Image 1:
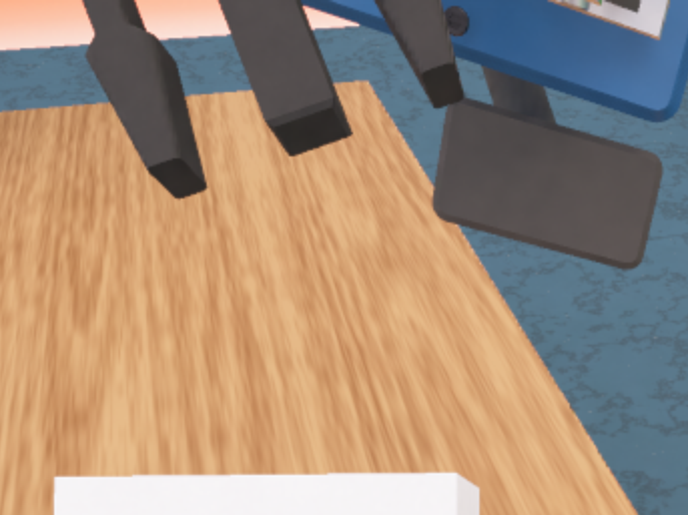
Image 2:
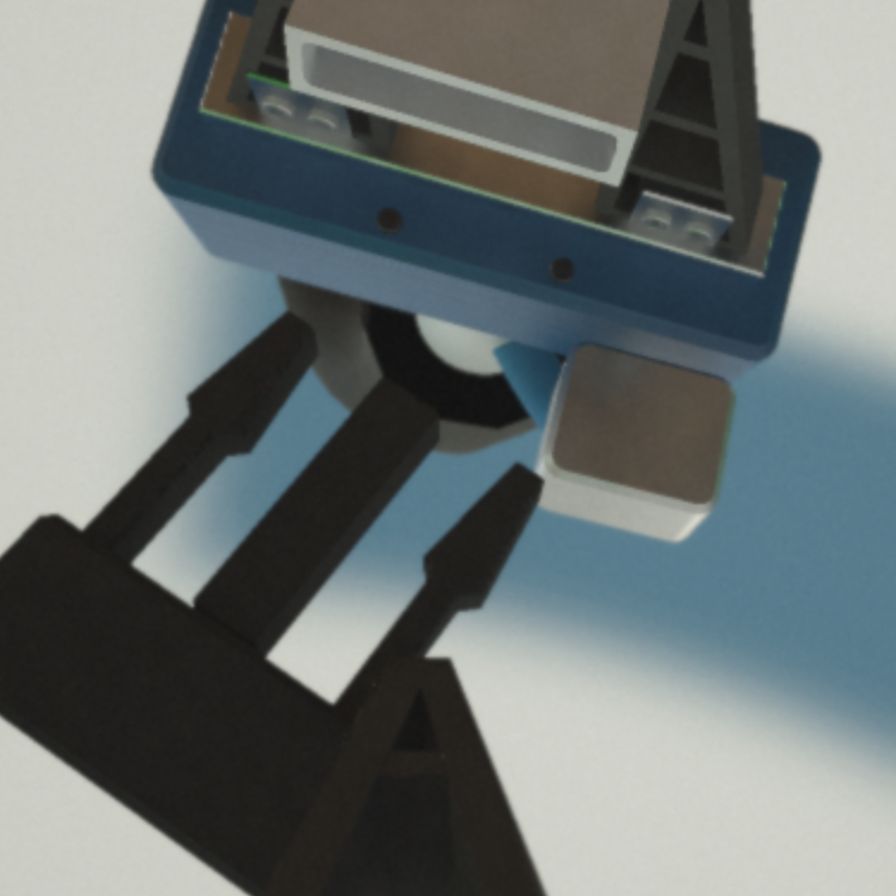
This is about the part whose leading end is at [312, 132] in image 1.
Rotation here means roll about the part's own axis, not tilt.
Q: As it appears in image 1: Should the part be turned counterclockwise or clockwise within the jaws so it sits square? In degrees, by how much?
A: Clockwise, 12°
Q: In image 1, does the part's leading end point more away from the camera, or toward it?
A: Toward
